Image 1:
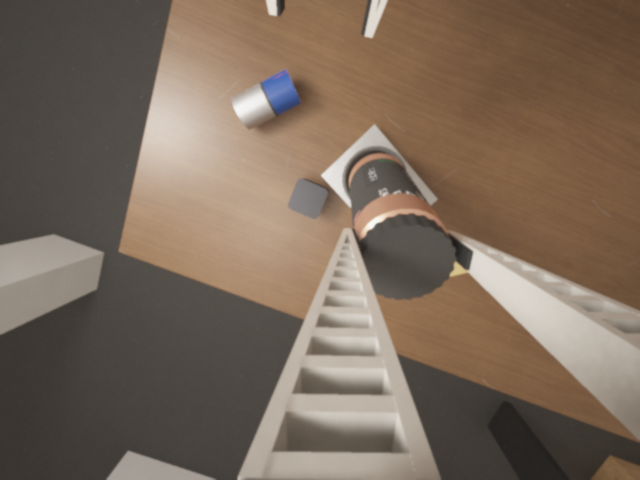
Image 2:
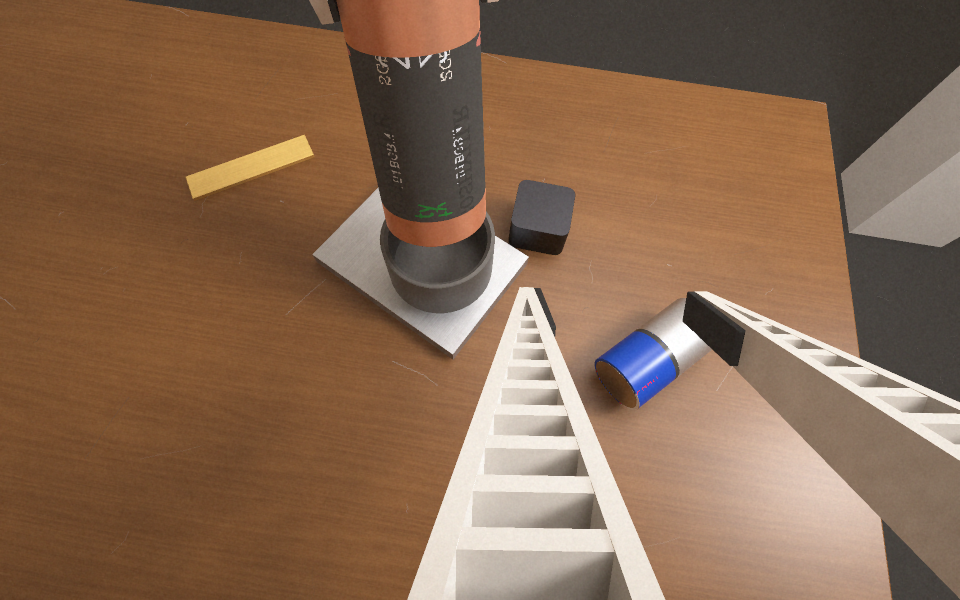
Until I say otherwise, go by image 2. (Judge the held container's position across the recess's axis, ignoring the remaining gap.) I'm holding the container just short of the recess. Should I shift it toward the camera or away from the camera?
I should shift it toward the camera.
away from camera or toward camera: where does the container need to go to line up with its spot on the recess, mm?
toward camera, 1.5 mm
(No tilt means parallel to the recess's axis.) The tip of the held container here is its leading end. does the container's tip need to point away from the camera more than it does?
yes
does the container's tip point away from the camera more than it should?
no
